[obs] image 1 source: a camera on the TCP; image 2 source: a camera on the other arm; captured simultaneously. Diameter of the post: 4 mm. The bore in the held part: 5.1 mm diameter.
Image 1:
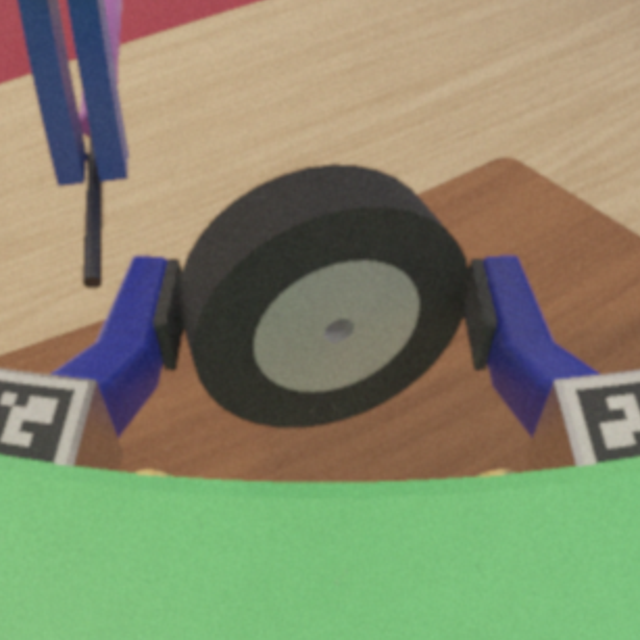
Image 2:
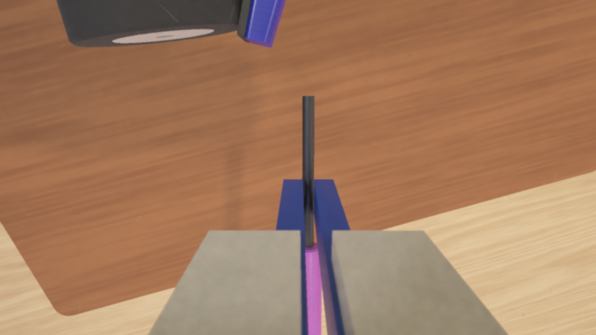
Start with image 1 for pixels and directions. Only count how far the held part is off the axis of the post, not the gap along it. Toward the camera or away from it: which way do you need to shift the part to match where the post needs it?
Away
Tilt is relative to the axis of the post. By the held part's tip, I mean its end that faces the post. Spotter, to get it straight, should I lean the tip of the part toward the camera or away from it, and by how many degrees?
Toward the camera, 12°
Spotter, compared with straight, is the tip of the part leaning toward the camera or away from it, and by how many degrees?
Away from the camera, 12°
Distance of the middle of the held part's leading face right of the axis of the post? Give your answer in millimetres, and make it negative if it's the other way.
40.7
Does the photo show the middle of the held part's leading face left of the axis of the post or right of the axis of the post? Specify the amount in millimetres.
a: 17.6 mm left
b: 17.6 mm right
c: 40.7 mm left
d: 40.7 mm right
d
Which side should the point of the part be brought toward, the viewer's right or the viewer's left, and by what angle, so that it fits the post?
The viewer's right, 7°
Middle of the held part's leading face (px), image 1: (311, 279)
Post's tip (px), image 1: (92, 282)
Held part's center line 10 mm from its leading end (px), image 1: (331, 315)
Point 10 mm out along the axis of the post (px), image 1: (92, 322)
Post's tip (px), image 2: (308, 96)
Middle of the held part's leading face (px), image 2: (165, 36)
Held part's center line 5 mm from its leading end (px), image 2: (160, 17)
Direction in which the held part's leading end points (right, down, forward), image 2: [0.12, 0.94, 0.31]
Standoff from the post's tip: 15.7 mm
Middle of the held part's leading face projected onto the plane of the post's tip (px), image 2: (167, 92)
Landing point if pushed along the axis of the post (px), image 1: (295, 216)
